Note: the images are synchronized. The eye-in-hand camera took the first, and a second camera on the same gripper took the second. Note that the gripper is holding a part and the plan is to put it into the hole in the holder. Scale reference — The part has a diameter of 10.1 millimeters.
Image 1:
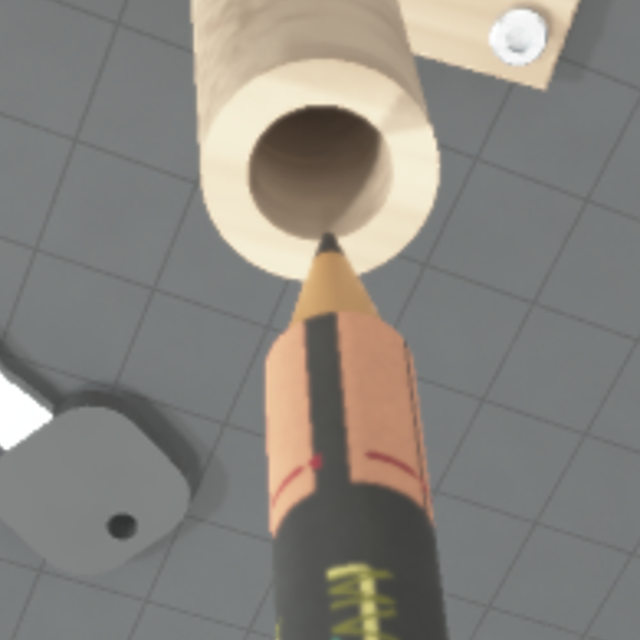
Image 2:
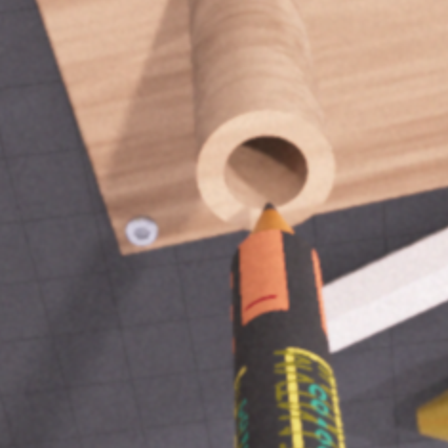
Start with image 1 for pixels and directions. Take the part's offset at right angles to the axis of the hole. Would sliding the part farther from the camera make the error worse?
Yes
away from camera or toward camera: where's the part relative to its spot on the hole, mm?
away from camera, 0.7 mm
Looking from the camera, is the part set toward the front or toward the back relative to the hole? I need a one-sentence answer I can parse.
It is set toward the back.
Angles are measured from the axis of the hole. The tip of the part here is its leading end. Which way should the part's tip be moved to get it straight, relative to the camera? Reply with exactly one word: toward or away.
away
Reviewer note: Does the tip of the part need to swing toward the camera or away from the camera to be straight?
The tip needs to swing 6° away from the camera.
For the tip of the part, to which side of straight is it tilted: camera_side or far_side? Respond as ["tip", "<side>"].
["tip", "camera_side"]
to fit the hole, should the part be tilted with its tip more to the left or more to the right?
left
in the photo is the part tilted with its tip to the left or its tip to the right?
right
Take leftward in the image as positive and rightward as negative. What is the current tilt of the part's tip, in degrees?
-2°
